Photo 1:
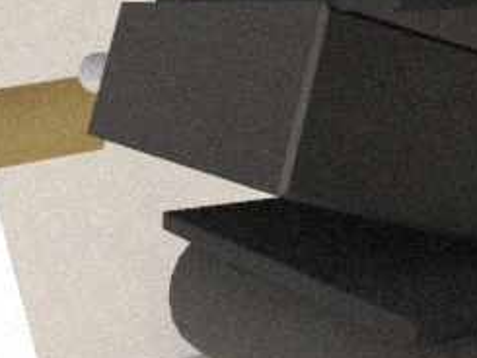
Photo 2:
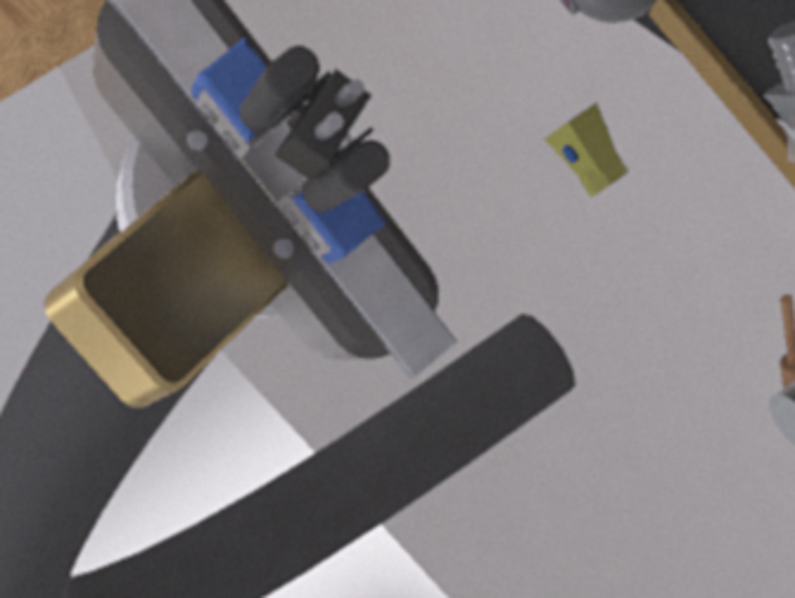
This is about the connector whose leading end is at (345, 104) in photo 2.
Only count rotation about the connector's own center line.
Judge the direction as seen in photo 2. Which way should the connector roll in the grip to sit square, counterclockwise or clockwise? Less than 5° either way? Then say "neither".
Clockwise

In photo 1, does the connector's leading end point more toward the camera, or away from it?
Away

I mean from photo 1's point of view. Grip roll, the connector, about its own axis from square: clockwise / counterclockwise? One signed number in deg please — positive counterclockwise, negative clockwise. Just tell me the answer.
-17.7

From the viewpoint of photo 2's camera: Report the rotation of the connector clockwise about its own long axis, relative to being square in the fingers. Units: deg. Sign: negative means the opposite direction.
-17.7
